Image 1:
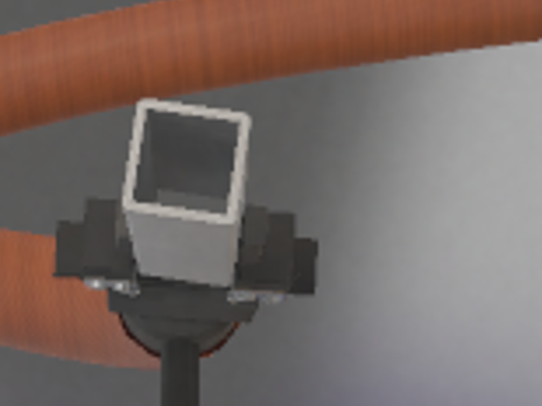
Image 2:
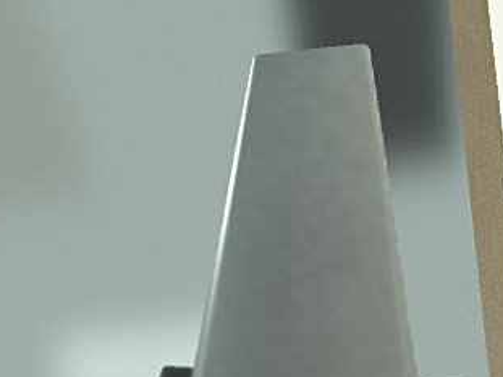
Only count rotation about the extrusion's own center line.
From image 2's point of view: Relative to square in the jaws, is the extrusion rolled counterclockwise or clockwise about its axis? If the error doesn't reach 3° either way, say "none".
counterclockwise
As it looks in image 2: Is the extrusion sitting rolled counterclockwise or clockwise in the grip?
counterclockwise
